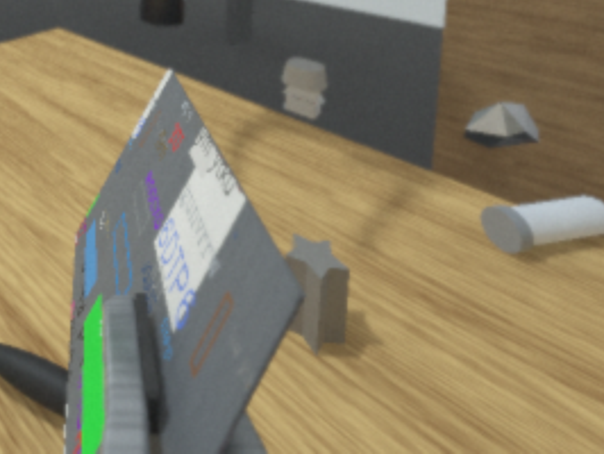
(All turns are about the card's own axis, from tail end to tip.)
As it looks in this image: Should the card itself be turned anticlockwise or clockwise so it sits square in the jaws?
Anticlockwise
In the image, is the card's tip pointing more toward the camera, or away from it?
Away
